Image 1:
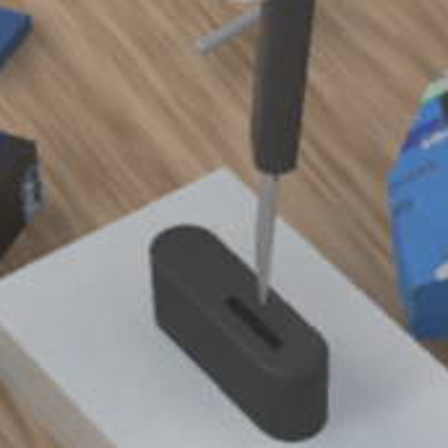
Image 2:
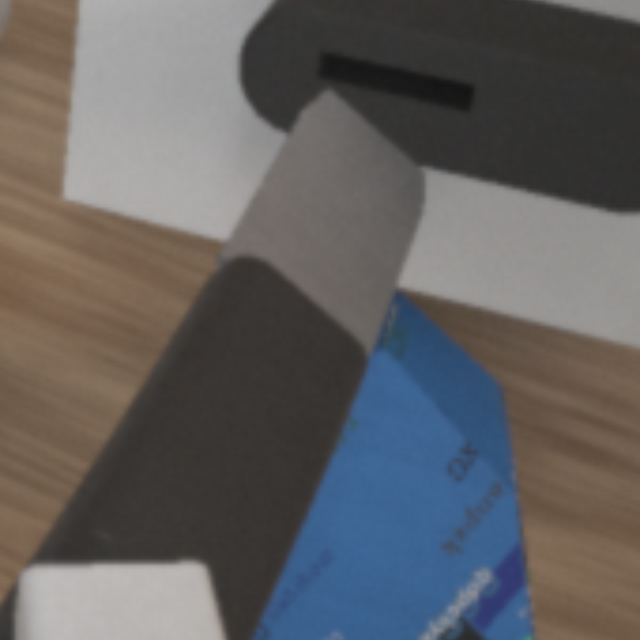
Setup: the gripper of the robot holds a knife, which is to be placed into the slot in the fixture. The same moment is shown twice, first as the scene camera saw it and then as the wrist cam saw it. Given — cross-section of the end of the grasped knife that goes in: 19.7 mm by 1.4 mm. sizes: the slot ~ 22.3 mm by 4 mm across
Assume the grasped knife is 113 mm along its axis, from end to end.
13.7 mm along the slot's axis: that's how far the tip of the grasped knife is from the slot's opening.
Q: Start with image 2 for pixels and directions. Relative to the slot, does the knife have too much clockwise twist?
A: Yes.

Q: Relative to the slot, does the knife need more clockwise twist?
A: No.

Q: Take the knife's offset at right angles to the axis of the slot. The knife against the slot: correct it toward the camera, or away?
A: toward the camera

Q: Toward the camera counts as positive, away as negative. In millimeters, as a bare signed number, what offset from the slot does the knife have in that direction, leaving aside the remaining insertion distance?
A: -2.0

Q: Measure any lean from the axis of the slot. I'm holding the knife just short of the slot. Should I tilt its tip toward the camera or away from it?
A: Away from the camera.

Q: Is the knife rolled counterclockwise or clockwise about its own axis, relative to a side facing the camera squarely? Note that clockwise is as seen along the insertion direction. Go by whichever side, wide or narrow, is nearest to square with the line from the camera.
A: clockwise
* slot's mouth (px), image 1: (254, 322)
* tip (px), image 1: (259, 282)
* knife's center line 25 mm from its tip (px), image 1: (267, 208)
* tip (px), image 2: (376, 132)
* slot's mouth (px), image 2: (395, 81)
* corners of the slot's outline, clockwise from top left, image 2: (319, 50), (475, 85), (470, 112), (315, 77)
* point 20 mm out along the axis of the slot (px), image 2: (370, 137)
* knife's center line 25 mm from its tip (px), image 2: (329, 234)
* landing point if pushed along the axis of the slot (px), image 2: (392, 94)
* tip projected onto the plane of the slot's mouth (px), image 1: (260, 319)

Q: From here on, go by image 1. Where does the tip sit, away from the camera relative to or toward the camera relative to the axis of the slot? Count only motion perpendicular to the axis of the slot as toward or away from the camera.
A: away

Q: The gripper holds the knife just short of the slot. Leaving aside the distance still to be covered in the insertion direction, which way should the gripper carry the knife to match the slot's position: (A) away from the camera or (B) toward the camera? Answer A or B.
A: B

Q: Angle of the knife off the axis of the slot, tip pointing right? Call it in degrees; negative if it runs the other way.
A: -5.4

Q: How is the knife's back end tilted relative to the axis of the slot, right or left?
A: right
